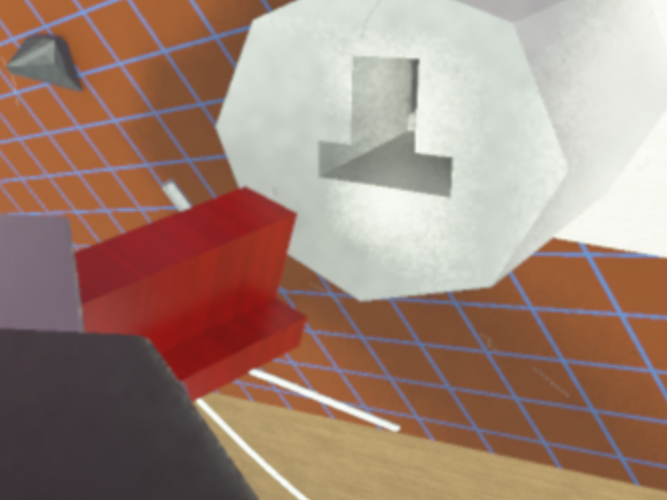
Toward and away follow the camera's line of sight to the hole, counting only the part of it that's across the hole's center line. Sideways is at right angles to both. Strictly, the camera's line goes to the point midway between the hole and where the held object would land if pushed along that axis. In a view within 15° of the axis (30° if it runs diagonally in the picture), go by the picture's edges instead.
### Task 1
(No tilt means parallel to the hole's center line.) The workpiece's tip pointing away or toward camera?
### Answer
toward
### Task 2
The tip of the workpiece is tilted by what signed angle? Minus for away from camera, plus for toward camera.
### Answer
+5.3°
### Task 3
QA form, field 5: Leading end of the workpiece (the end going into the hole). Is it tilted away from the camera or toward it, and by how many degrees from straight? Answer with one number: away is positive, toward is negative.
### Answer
-5.3°
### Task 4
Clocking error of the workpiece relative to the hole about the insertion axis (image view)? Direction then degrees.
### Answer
CW 14.3 deg
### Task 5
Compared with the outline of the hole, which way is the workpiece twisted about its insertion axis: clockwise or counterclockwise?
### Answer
It's twisted clockwise.
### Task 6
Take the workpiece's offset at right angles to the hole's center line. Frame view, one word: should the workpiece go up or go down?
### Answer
up
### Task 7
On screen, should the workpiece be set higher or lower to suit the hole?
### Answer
higher
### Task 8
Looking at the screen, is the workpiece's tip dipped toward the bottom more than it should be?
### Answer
Yes
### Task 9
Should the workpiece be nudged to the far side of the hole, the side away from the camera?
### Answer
No
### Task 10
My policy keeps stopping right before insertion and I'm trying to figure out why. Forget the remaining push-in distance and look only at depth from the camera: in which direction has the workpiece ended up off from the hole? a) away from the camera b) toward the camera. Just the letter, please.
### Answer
a
